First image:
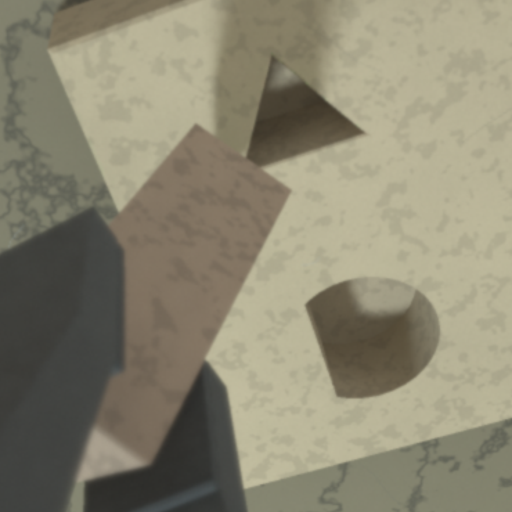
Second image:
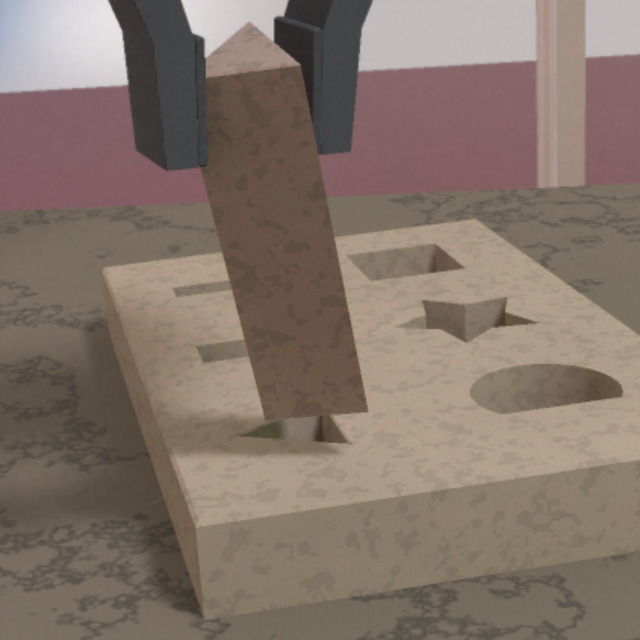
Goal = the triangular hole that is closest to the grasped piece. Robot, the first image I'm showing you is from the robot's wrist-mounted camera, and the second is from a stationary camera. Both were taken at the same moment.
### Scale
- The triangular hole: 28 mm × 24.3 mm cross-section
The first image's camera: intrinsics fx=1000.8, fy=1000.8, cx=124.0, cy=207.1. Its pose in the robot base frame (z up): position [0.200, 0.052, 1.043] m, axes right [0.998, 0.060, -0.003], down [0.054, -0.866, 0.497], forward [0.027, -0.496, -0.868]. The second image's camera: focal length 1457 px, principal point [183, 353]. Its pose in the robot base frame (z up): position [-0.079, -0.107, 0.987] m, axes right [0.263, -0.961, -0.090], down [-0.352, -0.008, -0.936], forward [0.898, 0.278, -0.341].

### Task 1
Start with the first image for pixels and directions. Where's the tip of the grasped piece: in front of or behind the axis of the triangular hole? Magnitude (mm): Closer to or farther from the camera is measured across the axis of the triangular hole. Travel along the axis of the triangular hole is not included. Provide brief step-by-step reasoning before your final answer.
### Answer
The first image: tip at [226, 180], triangular hole at [293, 122]
The second image: tip at [318, 397], triangular hole at [302, 425]
Let g be the gap along the axis, d the offset away from the first image's camera, and s the offset to the right in the first image
s ≈ -16.3 mm
In the first image it looks 6.7 mm out along the axis: 0.45 g + 0.89 d + 0.08 s = 6.7
In the second image it looks 6.3 mm out along the axis: 0.92 g + 0.05 d + 0.39 s = 6.3
Solving: g = 13.6 mm, d = 2.1 mm
Final answer: Behind, 2.1 mm

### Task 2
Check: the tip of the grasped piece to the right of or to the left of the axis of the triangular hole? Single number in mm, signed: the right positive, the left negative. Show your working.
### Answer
Tip at [226, 180], triangular hole at [293, 122]
Gap along the axis ≈ 13.7 mm
Pushed straight in, it lands at [221, 150]
Its miss has a component of 76.6 px to the left
Scale that way ≈ 4.69 px/mm
Offset = 76.6 / 4.69 = 16.3 mm
Final answer: -16.3

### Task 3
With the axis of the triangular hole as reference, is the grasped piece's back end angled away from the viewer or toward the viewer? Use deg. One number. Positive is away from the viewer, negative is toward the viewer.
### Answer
-10

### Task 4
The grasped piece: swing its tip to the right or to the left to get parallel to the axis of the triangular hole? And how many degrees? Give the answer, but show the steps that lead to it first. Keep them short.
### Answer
Tip at [226, 180]
50 mm back along its center line: [147, 297]
If it were straight, that would be at [253, 326]
The difference has a component of 94.2 px to the left
At about 6.13 px/mm, that's 94.2 / 6.13 = 15.4 mm
Its back end leans asin(15.4 / 50) = 18° that way, so its tip points to the right
Final answer: Left, 18°

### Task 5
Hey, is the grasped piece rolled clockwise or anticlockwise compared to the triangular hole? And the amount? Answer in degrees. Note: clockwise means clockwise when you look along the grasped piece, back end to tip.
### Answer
Anticlockwise, 10°

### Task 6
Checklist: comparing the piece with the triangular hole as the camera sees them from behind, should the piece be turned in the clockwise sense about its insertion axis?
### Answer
Yes

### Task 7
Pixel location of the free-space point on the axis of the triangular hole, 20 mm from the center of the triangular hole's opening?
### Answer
[307, 165]

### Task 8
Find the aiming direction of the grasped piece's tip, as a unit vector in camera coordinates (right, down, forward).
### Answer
[0.34, -0.41, 0.85]

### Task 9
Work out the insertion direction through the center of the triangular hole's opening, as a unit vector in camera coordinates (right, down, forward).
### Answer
[0.00, -0.50, 0.87]

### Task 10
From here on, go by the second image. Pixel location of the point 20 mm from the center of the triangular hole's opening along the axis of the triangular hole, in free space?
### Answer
[297, 348]

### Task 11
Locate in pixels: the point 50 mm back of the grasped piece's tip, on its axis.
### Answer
[279, 219]

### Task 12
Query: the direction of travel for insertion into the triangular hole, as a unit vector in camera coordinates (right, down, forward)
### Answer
[0.09, 0.94, 0.34]

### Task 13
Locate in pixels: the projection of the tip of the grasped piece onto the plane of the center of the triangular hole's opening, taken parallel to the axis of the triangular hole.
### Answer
[322, 451]

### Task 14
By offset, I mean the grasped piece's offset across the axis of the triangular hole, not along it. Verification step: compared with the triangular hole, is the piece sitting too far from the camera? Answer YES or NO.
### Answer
NO

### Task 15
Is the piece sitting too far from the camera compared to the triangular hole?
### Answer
No

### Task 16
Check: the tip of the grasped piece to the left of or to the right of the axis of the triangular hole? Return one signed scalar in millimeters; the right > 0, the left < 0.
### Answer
4.3

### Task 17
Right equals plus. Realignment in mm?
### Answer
-4.3 mm

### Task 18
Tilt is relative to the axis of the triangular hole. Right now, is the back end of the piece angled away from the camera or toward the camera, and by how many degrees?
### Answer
Toward the camera, 19 degrees

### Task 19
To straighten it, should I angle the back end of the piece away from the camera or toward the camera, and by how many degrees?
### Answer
Away from the camera, 19 degrees
